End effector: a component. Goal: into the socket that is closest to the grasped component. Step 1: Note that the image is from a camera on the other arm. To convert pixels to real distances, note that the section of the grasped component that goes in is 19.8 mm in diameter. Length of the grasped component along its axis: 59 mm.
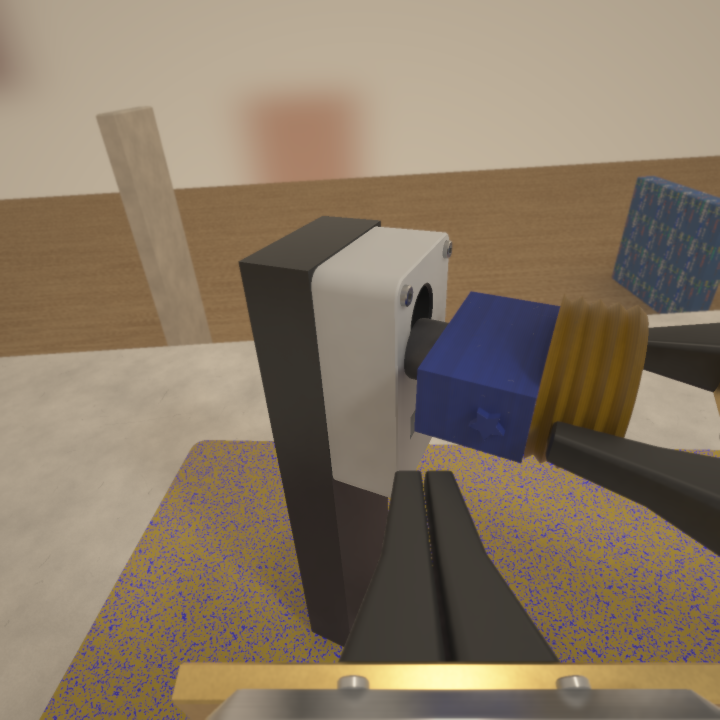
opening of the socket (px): (422, 318)
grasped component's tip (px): (414, 347)
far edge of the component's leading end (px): (422, 348)
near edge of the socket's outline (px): (413, 315)
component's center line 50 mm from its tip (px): (584, 386)
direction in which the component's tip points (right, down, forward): [-0.90, -0.22, 0.38]
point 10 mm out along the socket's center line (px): (452, 322)
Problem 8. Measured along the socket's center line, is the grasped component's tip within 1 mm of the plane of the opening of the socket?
yes
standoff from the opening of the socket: 0.05 cm
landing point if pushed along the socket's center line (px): (413, 347)
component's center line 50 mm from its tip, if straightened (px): (585, 380)
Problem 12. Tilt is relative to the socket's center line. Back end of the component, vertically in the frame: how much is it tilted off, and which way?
1.9°, down
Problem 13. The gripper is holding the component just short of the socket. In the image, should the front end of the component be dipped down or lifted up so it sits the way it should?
down
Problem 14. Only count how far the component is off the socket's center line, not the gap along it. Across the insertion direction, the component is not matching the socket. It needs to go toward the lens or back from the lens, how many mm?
Back from the lens, 3.6 mm.
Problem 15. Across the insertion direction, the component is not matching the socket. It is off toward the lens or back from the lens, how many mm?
Toward the lens, 3.6 mm.
